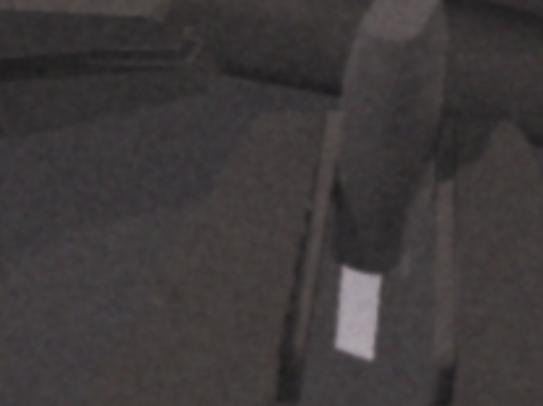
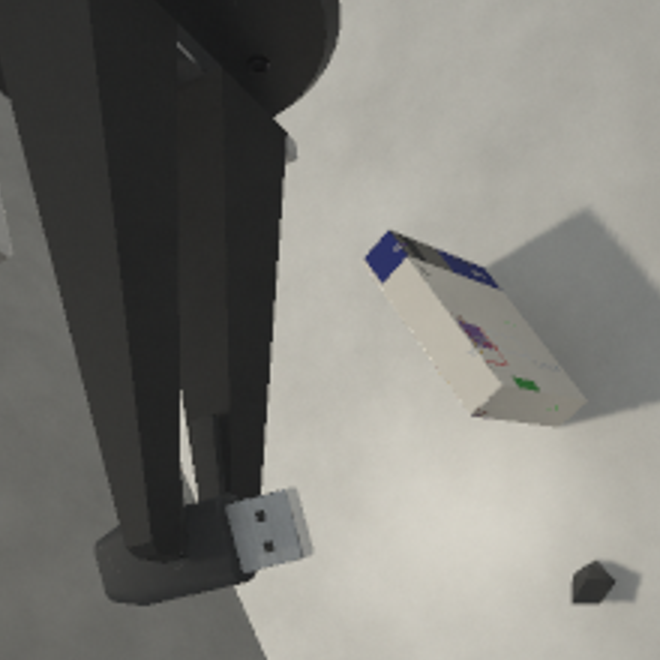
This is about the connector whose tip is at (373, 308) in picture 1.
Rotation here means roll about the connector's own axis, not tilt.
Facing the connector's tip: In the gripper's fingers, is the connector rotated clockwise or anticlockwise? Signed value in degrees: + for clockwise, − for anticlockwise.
-17.7
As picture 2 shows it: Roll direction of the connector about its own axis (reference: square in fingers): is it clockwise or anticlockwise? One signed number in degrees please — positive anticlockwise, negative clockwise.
17.7
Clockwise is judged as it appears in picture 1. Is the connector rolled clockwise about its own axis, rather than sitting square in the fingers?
yes
